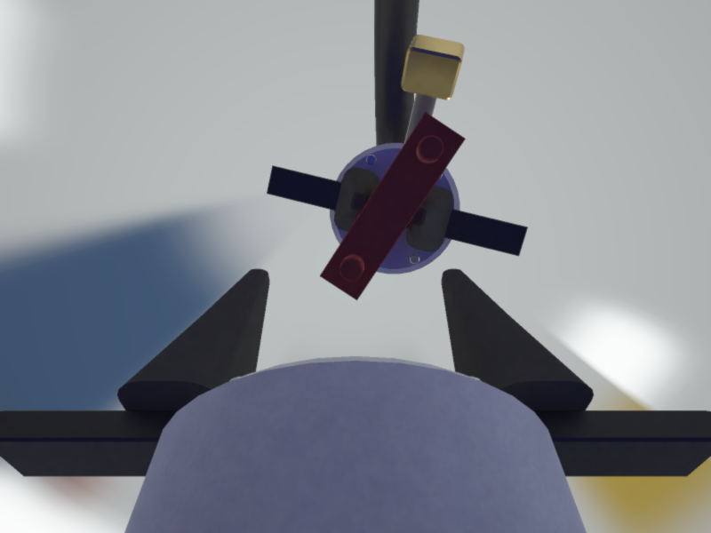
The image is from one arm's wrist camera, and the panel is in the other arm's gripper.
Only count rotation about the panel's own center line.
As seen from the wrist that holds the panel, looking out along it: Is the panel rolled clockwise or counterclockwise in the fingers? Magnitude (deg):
counterclockwise, 19 degrees
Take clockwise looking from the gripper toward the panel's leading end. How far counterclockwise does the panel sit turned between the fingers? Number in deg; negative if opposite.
19
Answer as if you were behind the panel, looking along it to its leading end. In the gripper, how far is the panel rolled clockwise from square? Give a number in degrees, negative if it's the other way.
-19
